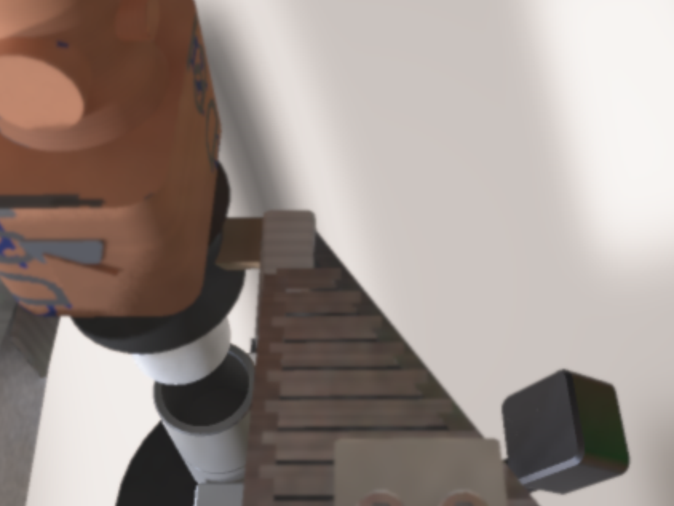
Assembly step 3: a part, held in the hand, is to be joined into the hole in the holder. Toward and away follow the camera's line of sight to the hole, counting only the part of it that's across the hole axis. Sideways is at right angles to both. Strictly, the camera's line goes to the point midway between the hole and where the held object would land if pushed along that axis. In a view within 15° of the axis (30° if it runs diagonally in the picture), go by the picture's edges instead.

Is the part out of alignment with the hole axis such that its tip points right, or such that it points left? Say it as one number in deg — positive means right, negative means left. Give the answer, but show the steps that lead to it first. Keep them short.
Tip at [182, 341]
50 mm back along its center line: [97, 130]
If it were straight, that would be at [96, 133]
The difference has a component of 1.7 px right
At about 9.03 px/mm, that's 1.7 / 9.03 = 0.2 mm
Its tail end leans asin(0.2 / 50) = 0° that way
So: 0

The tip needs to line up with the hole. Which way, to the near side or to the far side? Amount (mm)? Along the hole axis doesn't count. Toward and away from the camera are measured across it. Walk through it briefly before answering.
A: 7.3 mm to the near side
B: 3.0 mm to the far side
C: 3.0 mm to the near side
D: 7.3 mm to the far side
Tip at [182, 341], hole at [205, 385]
Gap along the axis ≈ 24.0 mm
Pushed straight in, it lands at [206, 399]
Its miss has a component of 13.6 px to the near side
Scale that way ≈ 4.5 px/mm
Offset = 13.6 / 4.5 = 3.0 mm
So: B

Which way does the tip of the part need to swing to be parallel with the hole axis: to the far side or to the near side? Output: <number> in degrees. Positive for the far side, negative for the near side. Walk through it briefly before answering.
Tip at [182, 341]
50 mm back along its center line: [97, 130]
If it were straight, that would be at [96, 133]
The difference has a component of 2.0 px to the far side
At about 6.21 px/mm, that's 2.0 / 6.21 = 0.3 mm
Its tail end leans asin(0.3 / 50) = 0° that way
So: 0

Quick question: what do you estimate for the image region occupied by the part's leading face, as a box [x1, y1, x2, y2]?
[135, 302, 229, 383]

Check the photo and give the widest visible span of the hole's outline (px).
90 px

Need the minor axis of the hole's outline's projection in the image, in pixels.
77 px

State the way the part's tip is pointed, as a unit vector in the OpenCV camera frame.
[0.01, 0.55, 0.84]
